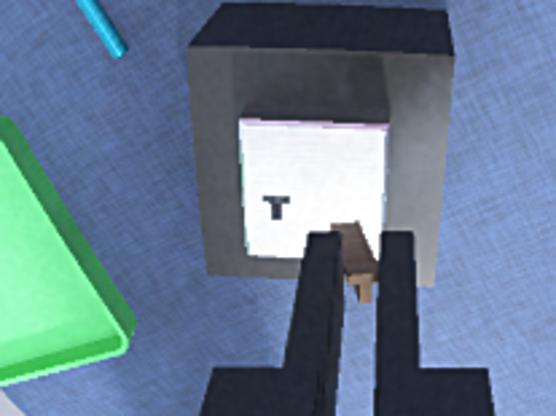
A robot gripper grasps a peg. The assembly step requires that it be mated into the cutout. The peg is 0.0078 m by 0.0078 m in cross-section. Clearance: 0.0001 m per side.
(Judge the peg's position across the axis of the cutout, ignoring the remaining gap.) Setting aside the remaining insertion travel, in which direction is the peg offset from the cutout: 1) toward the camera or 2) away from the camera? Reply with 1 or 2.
1
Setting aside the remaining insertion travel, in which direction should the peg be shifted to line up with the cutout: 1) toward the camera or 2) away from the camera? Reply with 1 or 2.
2
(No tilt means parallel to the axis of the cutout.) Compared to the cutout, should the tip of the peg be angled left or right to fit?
Right.
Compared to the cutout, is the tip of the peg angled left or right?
Left.
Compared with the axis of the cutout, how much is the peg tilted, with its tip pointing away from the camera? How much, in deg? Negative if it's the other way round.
8
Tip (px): (344, 235)
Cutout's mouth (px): (275, 207)
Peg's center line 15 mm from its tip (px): (355, 263)
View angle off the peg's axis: 29 deg
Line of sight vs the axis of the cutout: 32 deg
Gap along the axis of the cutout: 20 mm
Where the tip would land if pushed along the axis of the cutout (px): (350, 196)
